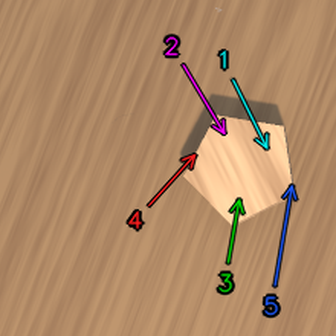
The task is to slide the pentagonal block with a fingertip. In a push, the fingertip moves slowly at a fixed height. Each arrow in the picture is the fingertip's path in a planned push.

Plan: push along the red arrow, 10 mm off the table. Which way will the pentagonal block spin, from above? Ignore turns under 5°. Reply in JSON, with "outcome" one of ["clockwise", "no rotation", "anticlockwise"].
{"outcome": "clockwise"}
